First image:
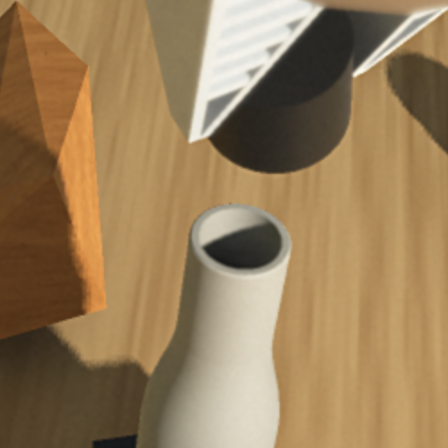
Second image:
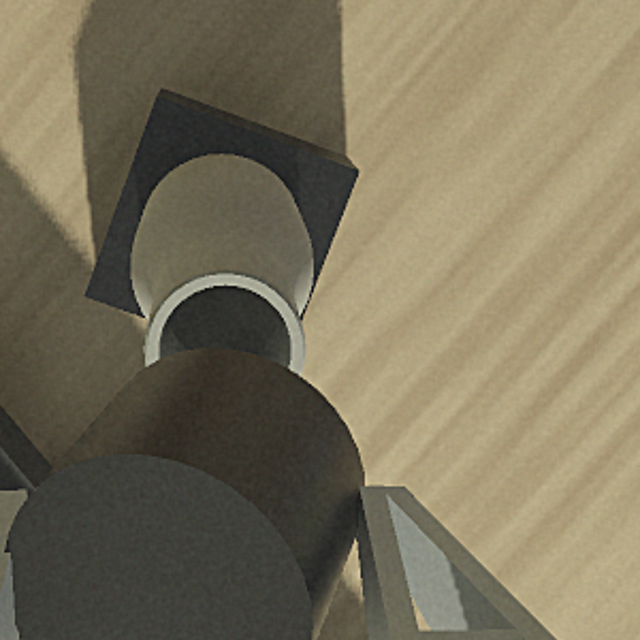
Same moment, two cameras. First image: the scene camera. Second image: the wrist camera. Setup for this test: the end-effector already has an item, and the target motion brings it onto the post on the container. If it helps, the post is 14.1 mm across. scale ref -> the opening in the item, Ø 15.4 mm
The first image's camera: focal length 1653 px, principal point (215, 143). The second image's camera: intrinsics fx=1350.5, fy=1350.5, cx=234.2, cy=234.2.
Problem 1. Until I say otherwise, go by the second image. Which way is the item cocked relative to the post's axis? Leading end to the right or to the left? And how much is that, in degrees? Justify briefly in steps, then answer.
Leading end at (230, 474)
10 mm back along its center line: (184, 550)
If it were straight, that would be at (232, 530)
The difference has a component of 47.8 px to the left
At about 16.3 px/mm, that's 47.8 / 16.3 = 2.9 mm
Its rear end leans asin(2.9 / 10) = 17° that way, so its leading end points to the right
Answer: 17° right
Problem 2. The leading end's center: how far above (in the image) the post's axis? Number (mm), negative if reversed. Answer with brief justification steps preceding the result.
Leading end at (230, 474), post at (225, 350)
Gap along the axis ≈ 25.6 mm
Pushed straight on, it lands at (226, 374)
Its miss has a component of 24.0 px toward the bottom of the picture
Scale that way ≈ 11.16 px/mm
Offset = 24.0 / 11.16 = 2.2 mm
Answer: -2.2
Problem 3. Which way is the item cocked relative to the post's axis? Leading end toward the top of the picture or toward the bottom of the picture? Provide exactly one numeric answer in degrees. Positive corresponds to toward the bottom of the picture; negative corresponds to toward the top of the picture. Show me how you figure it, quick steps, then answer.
Leading end at (230, 474)
10 mm back along its center line: (184, 550)
If it were straight, that would be at (232, 530)
The difference has a component of 23.2 px toward the bottom of the picture
At about 15.46 px/mm, that's 23.2 / 15.46 = 1.5 mm
Its rear end leans asin(1.5 / 10) = 9° that way, so its leading end points toward the top of the picture
Answer: -9
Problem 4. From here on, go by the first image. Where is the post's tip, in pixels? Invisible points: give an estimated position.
(240, 238)
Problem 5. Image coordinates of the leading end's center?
(275, 109)
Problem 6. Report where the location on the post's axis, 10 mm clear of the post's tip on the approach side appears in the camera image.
(249, 186)
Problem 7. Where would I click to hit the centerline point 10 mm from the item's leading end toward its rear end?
(274, 66)
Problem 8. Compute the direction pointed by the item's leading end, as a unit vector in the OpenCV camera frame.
[0.05, 0.50, 0.86]
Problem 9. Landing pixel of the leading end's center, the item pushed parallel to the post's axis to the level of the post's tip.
(250, 248)
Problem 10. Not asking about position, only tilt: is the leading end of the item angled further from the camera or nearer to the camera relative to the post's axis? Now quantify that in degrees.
18° further
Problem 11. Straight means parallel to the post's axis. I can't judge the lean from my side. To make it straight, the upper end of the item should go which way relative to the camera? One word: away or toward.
away
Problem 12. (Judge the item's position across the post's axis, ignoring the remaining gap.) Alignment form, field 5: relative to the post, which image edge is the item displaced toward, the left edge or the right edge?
Right edge
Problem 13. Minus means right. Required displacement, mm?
1.6 mm
